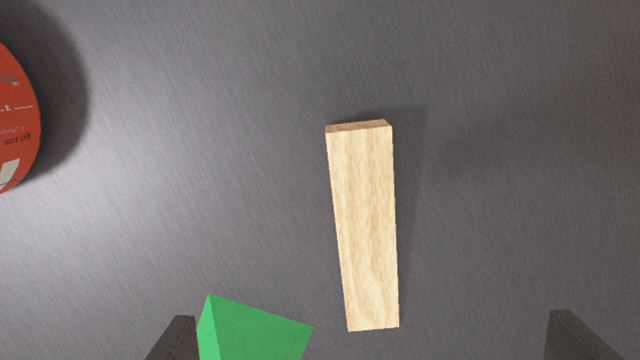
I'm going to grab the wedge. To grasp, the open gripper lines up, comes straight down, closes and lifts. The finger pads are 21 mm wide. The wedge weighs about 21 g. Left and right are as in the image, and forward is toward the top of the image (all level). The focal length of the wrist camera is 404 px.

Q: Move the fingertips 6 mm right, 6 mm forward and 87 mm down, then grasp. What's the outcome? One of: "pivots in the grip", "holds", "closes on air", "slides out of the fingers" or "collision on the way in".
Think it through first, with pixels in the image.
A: Open fingertips: (266, 208) and (457, 205)
Their height above the table: 9 mm
Way in: clear.
The fingers overlap it by 9 mm from their tips.
Width at the pads: 27 mm
Once gripped, the pads press on it head-on.
Weight: about 21 g
Center of mass: (363, 210), 3 mm horizontally from the middle of where it's gripped
The pads can hold that.
Answer: holds

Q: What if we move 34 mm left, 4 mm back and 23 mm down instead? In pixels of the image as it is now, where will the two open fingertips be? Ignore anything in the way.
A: (114, 309) and (393, 305)
